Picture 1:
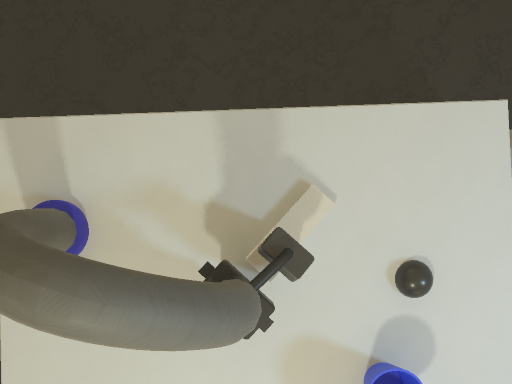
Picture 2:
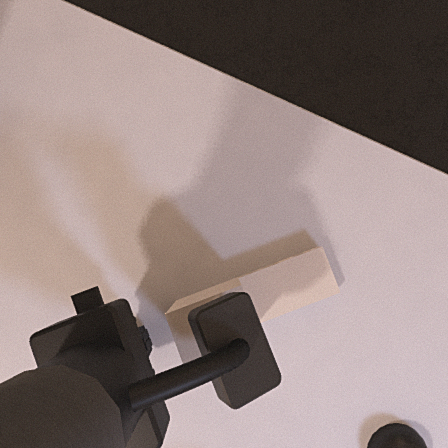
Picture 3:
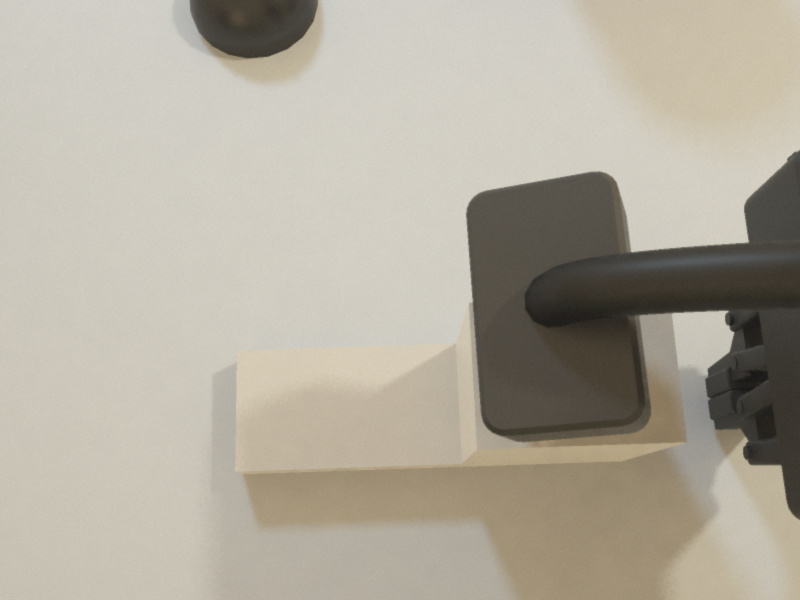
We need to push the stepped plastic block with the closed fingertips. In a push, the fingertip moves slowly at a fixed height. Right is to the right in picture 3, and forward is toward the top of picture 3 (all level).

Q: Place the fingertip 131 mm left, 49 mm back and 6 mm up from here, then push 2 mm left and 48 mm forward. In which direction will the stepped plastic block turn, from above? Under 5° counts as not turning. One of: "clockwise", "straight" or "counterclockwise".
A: clockwise
